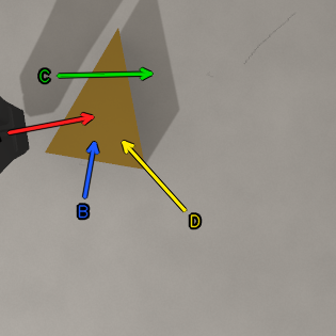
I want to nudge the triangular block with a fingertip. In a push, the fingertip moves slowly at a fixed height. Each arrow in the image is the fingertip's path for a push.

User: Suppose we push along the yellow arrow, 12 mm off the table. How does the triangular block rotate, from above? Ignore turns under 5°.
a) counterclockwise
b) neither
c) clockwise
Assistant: b
